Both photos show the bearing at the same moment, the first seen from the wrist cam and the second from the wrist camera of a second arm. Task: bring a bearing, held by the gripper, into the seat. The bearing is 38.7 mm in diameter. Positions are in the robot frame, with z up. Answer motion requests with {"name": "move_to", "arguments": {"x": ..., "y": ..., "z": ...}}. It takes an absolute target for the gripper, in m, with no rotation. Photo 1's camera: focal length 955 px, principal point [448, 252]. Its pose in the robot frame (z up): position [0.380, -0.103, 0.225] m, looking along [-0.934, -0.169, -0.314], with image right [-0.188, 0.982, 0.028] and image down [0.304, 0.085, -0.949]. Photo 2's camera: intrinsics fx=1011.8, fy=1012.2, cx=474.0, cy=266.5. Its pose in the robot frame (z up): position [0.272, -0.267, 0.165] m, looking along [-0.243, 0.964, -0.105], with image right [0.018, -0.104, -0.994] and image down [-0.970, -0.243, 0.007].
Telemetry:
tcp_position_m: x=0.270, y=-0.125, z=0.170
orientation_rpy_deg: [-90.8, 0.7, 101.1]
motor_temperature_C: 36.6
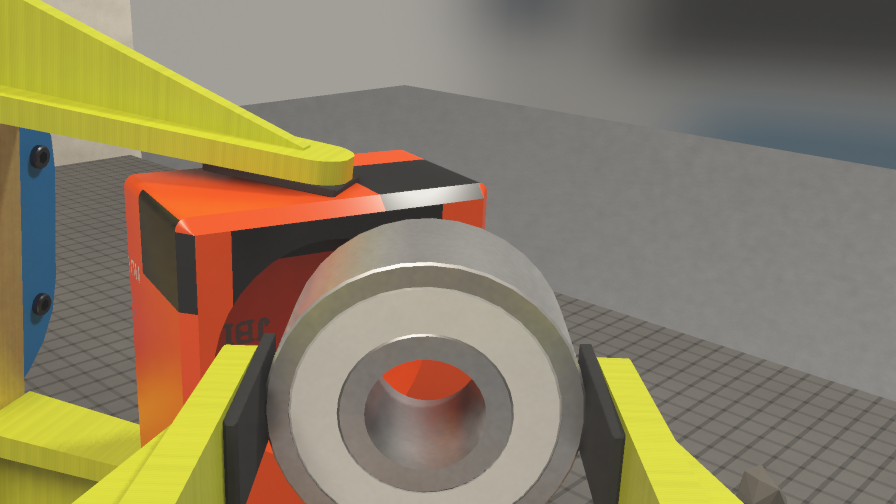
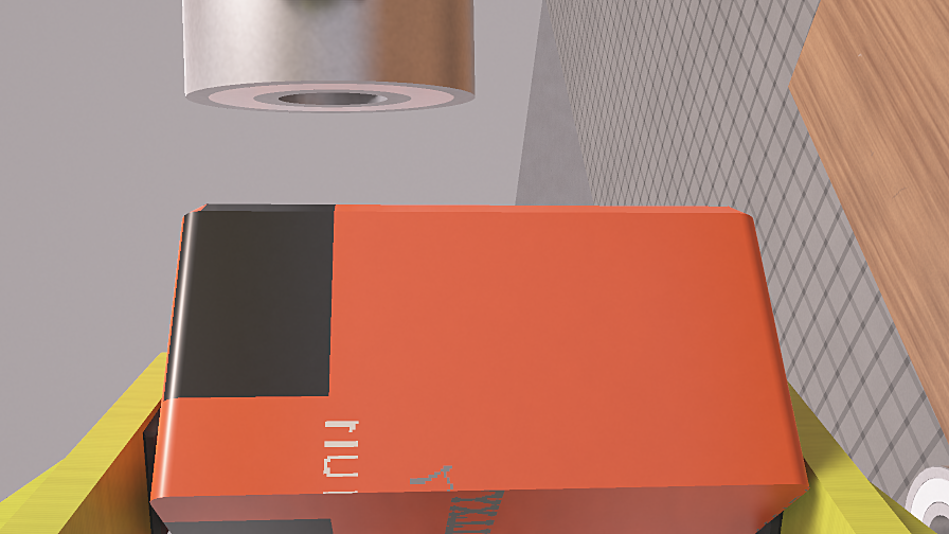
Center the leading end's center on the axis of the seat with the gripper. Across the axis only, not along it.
{"name": "move_to", "arguments": {"x": 0.270, "y": -0.125, "z": 0.157}}
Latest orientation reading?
[-90.8, 0.7, 101.1]
